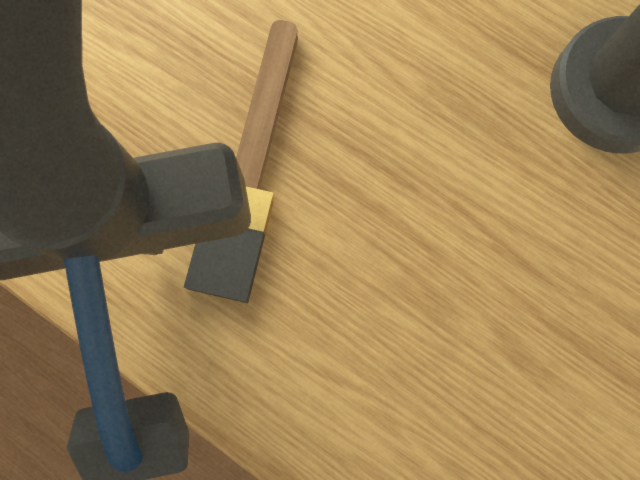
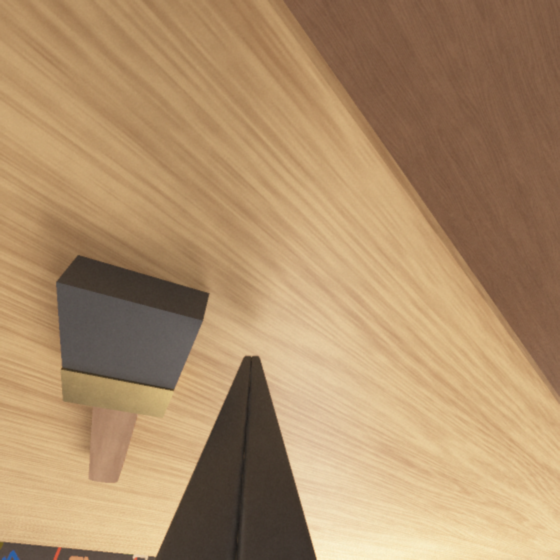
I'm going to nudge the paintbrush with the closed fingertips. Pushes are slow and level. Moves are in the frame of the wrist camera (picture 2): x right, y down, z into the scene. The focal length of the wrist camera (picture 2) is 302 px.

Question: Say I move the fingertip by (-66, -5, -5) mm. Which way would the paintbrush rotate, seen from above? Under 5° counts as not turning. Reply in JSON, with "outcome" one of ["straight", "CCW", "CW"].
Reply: {"outcome": "CCW"}
